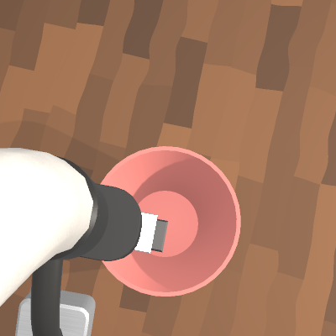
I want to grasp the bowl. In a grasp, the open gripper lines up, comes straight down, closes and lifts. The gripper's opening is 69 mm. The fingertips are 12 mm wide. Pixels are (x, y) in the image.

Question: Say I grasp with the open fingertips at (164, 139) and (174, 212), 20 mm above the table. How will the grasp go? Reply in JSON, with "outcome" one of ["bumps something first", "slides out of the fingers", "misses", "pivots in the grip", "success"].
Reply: {"outcome": "pivots in the grip"}
